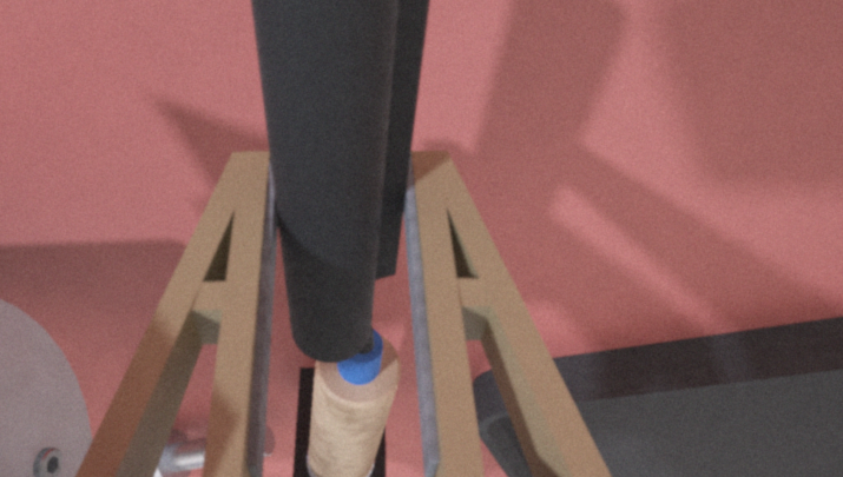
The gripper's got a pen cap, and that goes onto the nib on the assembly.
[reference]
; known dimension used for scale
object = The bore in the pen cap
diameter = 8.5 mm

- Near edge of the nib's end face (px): (364, 334)
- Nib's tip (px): (365, 328)
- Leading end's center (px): (331, 326)
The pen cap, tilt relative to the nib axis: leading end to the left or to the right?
Right
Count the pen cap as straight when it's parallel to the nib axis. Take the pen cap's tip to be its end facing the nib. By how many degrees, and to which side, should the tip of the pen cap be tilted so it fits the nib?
3° to the left
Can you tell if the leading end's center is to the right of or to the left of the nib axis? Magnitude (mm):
4.7 mm left
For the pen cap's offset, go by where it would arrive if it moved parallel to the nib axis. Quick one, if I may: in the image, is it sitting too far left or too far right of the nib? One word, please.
left
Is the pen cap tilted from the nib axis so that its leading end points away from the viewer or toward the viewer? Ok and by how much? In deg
1° away
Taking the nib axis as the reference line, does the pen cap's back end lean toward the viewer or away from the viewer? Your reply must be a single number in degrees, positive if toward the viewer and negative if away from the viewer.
1
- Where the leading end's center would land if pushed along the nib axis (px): (326, 367)
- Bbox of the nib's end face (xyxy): [358, 322, 372, 334]
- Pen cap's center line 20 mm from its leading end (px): (329, 239)
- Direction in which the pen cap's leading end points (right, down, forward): [-0.03, 0.59, 0.81]
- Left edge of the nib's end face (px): (358, 327)
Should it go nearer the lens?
No
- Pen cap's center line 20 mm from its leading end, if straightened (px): (341, 237)
